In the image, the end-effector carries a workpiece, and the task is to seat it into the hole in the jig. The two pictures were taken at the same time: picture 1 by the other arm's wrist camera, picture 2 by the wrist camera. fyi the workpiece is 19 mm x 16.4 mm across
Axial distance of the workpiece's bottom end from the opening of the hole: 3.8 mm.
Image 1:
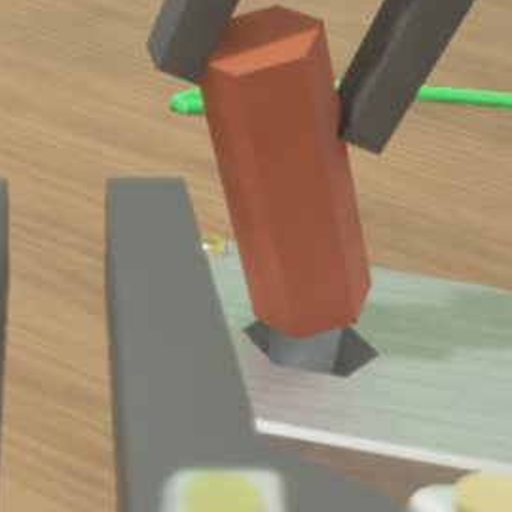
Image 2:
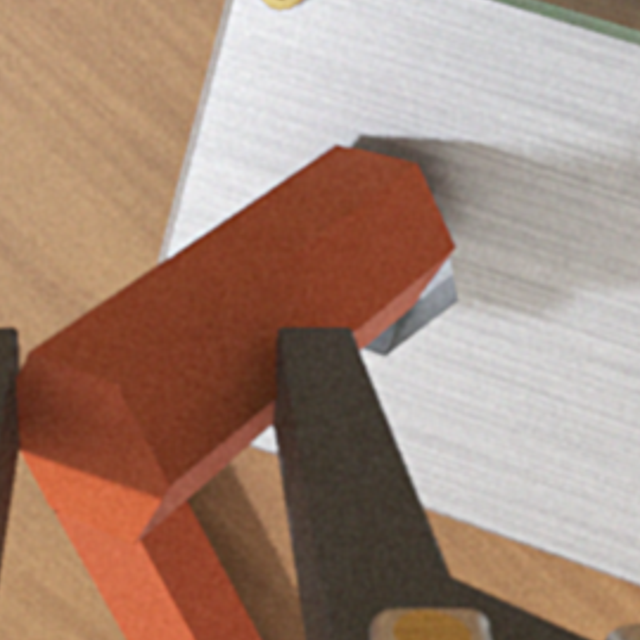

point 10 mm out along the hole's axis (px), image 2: (349, 305)
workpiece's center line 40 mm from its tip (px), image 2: (134, 408)
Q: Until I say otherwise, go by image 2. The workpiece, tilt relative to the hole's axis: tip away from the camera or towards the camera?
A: towards
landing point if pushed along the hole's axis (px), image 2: (380, 213)
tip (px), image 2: (375, 225)
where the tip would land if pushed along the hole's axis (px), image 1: (308, 321)
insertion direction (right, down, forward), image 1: [-0.12, 0.91, 0.41]
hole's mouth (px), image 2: (364, 269)
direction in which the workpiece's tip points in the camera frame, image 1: [0.25, 0.80, 0.54]
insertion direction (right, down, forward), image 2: [0.28, -0.42, 0.86]
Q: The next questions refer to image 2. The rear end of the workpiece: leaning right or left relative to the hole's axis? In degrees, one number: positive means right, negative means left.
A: -19
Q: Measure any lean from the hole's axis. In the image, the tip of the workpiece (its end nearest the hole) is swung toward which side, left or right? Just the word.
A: right
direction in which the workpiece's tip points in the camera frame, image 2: [0.62, -0.46, 0.64]
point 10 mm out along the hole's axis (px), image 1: (322, 283)
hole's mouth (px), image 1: (310, 342)
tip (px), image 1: (313, 300)
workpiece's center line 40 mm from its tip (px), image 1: (266, 82)
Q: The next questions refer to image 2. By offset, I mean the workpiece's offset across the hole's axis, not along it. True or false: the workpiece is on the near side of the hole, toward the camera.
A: True
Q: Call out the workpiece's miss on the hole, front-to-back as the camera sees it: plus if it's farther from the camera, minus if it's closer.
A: -7 mm
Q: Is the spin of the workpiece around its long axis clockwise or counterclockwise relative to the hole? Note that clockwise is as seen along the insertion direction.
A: counterclockwise
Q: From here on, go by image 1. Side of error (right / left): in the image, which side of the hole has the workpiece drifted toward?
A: Left
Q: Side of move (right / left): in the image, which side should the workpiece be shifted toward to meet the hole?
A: Right
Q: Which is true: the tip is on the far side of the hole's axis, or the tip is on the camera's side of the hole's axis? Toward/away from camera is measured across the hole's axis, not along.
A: far side
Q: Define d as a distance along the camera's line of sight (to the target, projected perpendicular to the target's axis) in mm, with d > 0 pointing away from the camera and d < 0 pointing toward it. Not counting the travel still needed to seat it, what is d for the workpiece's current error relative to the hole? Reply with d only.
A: 7
